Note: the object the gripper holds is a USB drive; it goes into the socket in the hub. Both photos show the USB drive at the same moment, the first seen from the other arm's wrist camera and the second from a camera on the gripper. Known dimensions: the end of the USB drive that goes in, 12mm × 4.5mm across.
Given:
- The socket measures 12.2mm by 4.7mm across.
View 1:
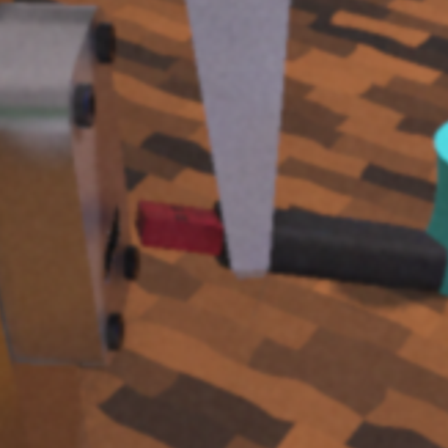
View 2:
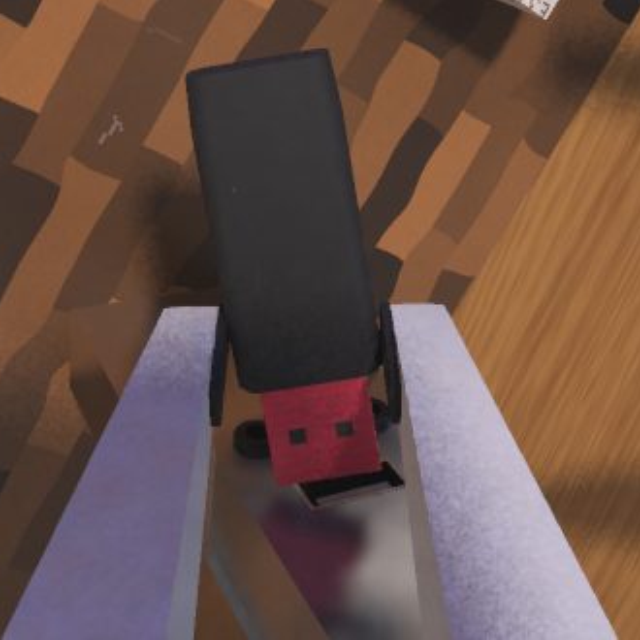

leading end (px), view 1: (139, 222)
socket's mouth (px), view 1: (112, 243)
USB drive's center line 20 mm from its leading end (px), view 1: (267, 238)
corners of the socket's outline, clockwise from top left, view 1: (117, 205), (120, 229), (106, 282), (103, 257)
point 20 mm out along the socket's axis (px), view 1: (246, 247)
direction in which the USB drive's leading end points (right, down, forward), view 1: [-0.94, -0.13, -0.30]
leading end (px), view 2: (328, 469)
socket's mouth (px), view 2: (351, 483)
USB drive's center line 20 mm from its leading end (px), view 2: (299, 304)
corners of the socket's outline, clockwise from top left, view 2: (295, 482), (386, 460), (406, 484), (313, 507)
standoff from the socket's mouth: 4 mm
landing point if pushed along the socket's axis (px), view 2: (325, 496)
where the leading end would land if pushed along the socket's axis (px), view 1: (115, 221)
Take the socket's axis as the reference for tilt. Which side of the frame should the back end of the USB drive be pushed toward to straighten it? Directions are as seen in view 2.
Right
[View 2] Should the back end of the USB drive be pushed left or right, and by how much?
Right, 16°
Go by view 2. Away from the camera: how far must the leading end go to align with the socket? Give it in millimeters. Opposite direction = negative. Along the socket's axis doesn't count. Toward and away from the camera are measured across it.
+3
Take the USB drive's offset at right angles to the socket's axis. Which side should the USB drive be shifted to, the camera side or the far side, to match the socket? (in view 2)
The far side, 3 mm.
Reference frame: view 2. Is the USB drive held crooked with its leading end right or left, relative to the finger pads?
right
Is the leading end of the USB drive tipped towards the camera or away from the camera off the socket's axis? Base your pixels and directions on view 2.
towards
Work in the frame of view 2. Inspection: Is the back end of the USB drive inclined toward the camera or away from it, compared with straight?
The back end is inclined 8° away from the camera.
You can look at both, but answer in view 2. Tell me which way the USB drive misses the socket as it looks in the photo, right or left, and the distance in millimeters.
Left, 3 millimeters
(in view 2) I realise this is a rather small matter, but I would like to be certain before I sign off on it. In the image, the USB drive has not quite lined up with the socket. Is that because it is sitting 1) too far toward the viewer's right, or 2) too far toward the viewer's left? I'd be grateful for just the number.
2
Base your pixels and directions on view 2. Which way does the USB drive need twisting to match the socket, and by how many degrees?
Counterclockwise, 25°
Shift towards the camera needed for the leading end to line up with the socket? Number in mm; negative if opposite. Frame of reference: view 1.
+2
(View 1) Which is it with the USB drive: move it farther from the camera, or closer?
Move it closer to the camera, 2 mm.
